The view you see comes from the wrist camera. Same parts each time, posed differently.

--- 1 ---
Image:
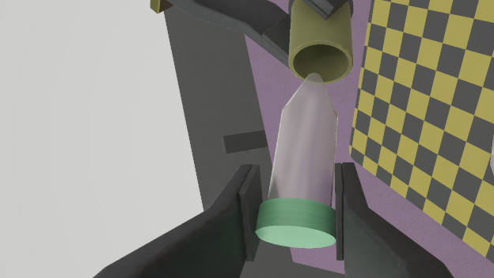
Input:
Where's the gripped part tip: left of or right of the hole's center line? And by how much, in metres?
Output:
0.0026 m left
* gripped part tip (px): [314, 77]
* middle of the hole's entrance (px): [320, 64]
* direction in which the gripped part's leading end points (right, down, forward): [0.07, -0.87, 0.49]

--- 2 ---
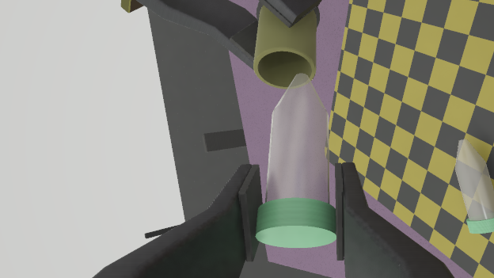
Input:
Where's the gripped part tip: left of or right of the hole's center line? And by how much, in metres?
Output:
0.0070 m right
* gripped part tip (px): [301, 77]
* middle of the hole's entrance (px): [284, 70]
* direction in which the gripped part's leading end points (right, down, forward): [-0.01, -0.87, 0.50]
